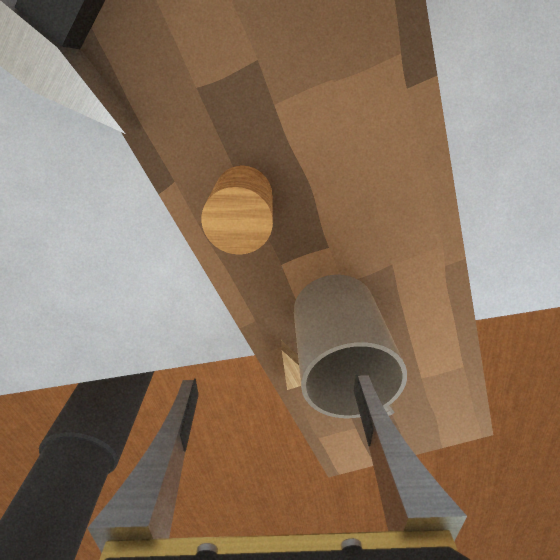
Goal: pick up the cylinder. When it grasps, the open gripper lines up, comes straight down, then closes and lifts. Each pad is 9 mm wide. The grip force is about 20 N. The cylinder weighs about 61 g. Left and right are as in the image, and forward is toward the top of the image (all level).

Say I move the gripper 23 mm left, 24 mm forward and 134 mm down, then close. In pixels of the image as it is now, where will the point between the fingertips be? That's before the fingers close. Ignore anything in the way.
[239, 214]

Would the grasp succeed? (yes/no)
yes
